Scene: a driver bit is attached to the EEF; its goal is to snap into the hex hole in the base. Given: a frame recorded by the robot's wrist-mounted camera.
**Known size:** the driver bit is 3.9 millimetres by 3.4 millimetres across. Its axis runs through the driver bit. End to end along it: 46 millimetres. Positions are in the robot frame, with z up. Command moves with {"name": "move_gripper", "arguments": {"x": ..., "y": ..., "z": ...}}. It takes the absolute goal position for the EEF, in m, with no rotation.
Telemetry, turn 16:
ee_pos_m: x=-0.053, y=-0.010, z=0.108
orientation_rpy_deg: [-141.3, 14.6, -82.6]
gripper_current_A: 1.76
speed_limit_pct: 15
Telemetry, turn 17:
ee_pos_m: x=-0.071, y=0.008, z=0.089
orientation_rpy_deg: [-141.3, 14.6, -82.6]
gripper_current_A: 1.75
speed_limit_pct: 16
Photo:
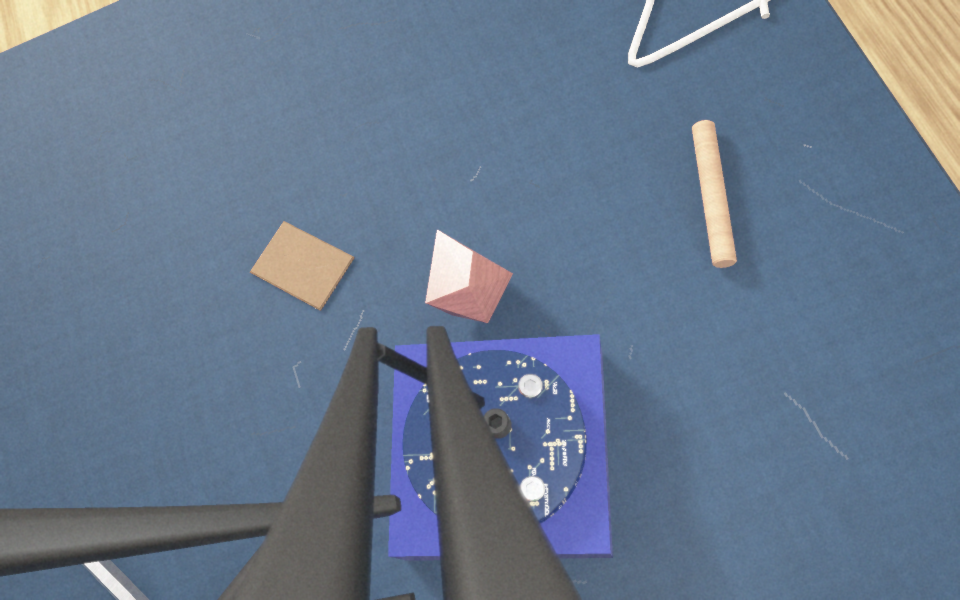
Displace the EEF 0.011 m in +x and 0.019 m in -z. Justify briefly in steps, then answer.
Now at x=-0.071, y=0.008, z=0.089
Move by x=0.011, y=0.000, z=-0.019
x: -0.071 + 0.011 = -0.060
y: 0.008 + 0.000 = 0.008
z: 0.089 - 0.019 = 0.070
=> {"name": "move_gripper", "arguments": {"x": -0.060, "y": 0.008, "z": 0.070}}

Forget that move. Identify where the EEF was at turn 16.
x=-0.053, y=-0.010, z=0.108
